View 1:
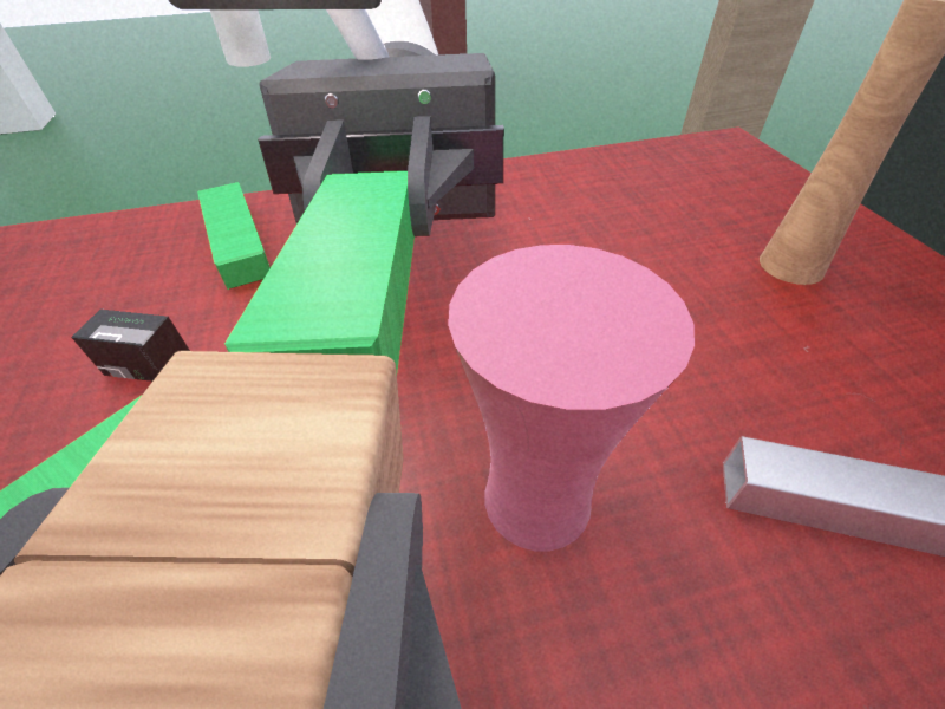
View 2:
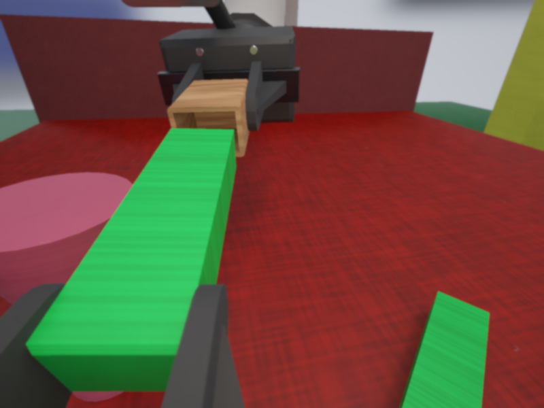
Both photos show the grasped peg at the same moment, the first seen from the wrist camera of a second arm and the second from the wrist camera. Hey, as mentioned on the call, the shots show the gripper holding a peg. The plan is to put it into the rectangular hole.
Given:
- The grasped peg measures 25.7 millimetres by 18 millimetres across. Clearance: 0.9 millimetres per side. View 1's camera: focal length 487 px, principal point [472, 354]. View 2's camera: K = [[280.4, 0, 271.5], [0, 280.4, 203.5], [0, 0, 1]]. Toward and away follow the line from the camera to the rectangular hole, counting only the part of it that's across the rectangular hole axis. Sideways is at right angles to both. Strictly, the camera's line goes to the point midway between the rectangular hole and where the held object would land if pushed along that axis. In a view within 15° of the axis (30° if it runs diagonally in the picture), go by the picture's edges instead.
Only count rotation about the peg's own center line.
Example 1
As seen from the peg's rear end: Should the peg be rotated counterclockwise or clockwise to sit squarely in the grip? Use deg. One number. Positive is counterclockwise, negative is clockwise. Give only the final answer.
0
